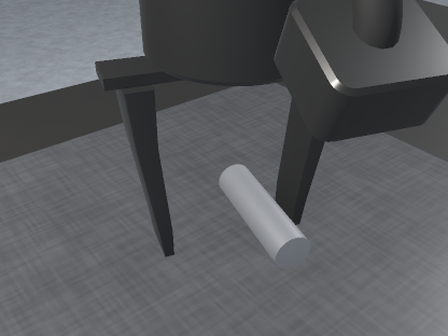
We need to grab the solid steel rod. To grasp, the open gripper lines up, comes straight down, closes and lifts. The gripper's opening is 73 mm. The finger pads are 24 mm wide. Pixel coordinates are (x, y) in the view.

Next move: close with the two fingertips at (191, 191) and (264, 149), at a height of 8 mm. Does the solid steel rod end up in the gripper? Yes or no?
No
